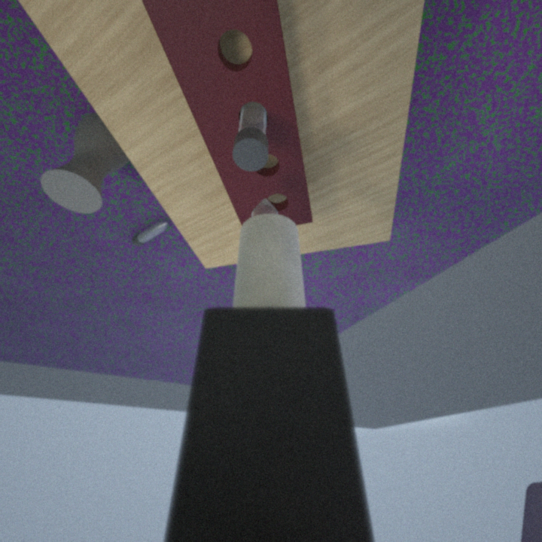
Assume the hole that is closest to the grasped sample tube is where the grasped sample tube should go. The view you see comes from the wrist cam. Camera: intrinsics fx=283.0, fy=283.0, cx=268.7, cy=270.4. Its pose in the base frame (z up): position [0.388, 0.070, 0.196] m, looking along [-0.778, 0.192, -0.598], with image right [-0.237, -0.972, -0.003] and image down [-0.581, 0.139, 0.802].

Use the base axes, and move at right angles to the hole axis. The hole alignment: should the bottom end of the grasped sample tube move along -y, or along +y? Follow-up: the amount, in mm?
0 mm
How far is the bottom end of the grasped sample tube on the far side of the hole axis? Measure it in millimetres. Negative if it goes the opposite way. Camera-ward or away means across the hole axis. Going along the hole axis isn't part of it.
0
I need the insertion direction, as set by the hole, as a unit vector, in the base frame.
[0.00, 0.00, -1.00]
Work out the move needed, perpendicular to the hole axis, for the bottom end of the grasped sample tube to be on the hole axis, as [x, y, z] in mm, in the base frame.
[-0.1, -0.4, 0.0]
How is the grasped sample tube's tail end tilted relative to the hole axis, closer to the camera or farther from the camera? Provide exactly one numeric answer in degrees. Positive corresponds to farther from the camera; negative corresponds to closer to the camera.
-4
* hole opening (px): (266, 165)
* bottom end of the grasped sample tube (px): (265, 201)
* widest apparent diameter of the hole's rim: 25 px
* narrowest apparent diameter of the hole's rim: 22 px
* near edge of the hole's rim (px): (267, 154)
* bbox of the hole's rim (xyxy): [254, 154, 279, 176]
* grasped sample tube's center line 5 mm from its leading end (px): (265, 209)
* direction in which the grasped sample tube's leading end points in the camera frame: [0.00, -0.76, 0.65]
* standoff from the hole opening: 22 mm
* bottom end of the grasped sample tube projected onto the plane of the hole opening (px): (265, 165)
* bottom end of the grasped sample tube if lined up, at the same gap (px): (266, 201)
